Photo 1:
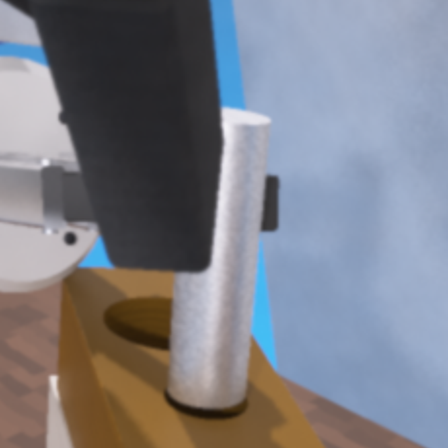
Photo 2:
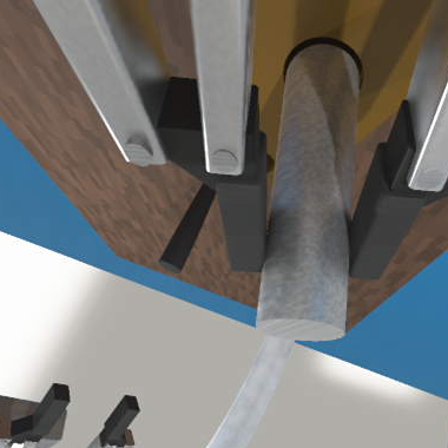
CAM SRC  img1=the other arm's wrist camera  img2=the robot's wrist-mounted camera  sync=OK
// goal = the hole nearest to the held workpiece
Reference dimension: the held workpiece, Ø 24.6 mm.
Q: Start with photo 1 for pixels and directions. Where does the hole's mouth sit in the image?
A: [206, 398]
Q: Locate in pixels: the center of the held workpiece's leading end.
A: [206, 392]
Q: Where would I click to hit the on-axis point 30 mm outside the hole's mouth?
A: [217, 313]
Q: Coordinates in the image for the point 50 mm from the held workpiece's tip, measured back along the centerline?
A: [218, 239]
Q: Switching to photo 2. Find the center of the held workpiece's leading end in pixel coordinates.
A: [322, 83]
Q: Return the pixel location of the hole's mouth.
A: [322, 77]
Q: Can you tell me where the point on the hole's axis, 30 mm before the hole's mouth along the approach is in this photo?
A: [313, 158]
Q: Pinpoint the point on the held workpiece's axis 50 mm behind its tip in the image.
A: [310, 215]
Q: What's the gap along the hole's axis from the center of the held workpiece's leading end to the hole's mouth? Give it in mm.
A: 2 mm
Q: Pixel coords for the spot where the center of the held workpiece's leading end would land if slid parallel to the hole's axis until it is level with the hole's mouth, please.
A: [322, 77]
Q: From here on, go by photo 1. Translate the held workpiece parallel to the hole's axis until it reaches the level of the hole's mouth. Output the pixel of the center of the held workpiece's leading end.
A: [205, 398]
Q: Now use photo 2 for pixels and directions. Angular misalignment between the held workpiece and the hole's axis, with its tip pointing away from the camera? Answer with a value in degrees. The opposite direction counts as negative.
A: +5.0
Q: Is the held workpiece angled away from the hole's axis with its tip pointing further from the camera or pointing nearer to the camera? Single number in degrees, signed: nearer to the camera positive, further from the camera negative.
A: -5.0
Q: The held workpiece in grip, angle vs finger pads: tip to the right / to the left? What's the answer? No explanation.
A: Right
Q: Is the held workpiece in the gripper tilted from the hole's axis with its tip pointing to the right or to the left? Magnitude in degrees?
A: Left, 1.1 degrees
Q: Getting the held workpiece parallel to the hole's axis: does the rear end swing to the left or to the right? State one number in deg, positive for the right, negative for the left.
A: -1.1
